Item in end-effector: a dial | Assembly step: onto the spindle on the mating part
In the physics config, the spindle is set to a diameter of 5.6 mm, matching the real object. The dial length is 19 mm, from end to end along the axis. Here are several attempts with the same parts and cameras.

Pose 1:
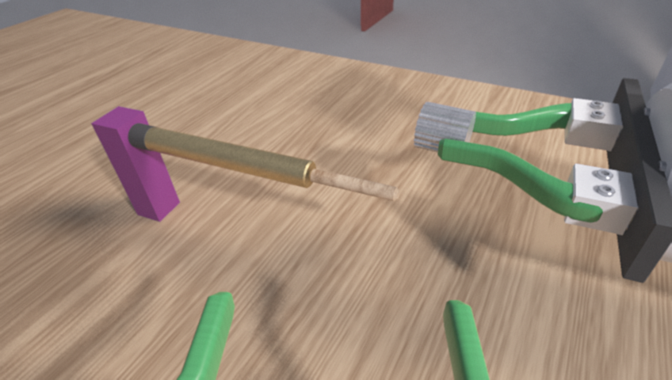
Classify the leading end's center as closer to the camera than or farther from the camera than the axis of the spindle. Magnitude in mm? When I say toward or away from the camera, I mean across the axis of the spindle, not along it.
Farther, 13.2 mm
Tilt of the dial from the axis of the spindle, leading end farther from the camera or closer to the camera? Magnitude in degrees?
Farther, 2 degrees
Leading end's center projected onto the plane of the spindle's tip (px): (419,124)

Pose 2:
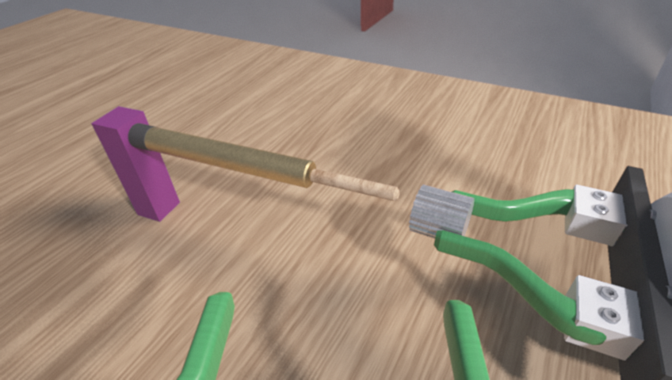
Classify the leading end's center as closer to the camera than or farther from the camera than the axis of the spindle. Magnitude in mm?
Farther, 4.2 mm
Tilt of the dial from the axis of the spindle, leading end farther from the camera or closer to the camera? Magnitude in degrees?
Farther, 3 degrees
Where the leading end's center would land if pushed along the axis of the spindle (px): (398,203)

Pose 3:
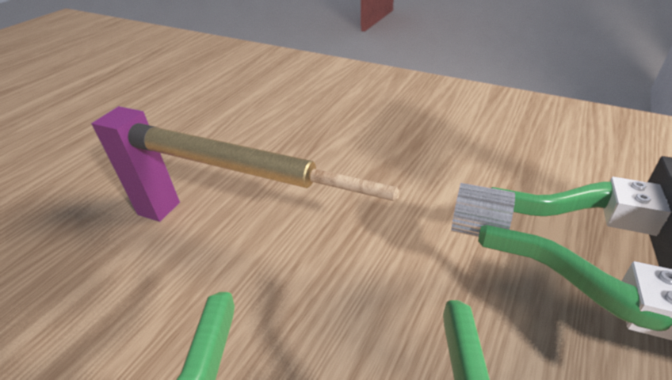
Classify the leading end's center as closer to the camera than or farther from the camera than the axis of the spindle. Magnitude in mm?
Farther, 6.1 mm
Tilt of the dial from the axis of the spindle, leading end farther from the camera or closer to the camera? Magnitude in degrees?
Closer, 2 degrees
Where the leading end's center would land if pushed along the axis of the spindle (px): (401,194)

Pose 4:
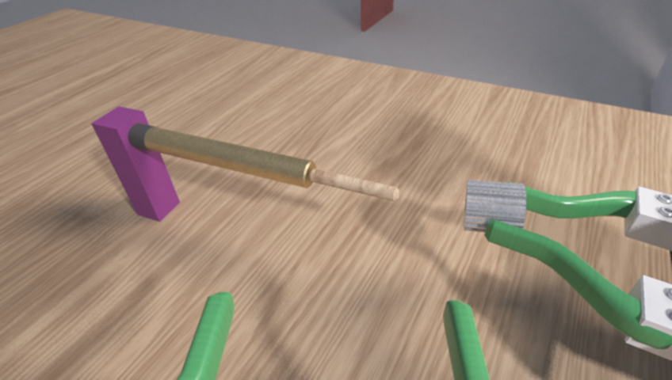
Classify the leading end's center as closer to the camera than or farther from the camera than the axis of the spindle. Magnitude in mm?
Farther, 3.5 mm
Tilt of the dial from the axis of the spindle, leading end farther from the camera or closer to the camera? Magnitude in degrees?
Closer, 3 degrees
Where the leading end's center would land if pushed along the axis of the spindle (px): (401,190)

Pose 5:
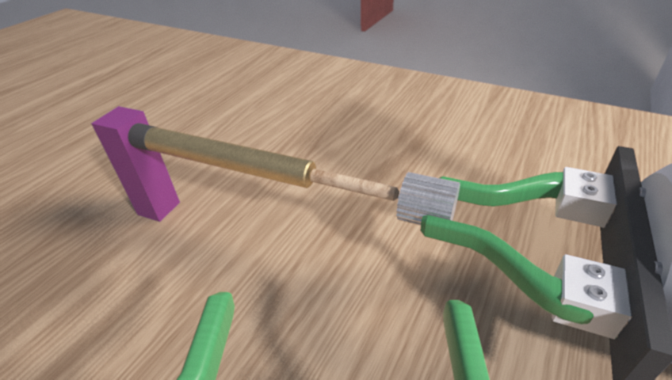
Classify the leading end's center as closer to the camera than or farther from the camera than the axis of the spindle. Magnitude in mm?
0.0 mm
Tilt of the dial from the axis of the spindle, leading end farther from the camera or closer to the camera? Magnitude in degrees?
0 degrees
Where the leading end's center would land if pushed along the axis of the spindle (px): (398,194)

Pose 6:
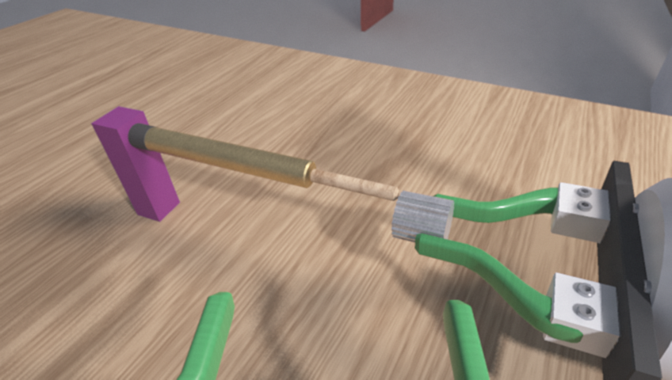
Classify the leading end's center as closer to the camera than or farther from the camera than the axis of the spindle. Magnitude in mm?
Farther, 3.1 mm
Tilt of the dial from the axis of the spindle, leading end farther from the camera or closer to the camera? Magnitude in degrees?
Farther, 2 degrees
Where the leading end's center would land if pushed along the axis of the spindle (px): (395,213)

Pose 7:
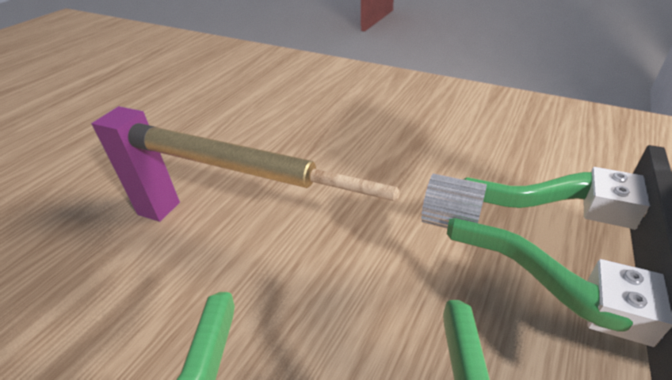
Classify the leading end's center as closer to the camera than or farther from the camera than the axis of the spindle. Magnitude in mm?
Closer, 0.7 mm
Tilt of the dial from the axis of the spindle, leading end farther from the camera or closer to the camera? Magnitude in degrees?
0 degrees
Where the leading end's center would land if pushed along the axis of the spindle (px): (398,191)
